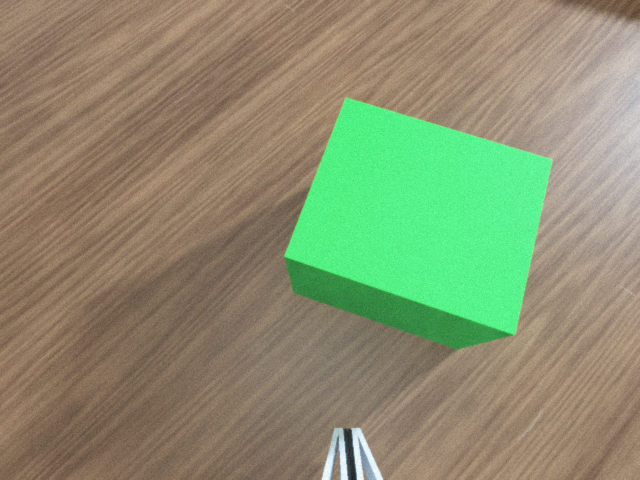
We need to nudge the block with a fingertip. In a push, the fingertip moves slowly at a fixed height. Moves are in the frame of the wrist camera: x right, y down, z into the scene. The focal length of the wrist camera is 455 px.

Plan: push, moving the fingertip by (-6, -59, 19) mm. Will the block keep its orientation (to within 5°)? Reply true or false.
false
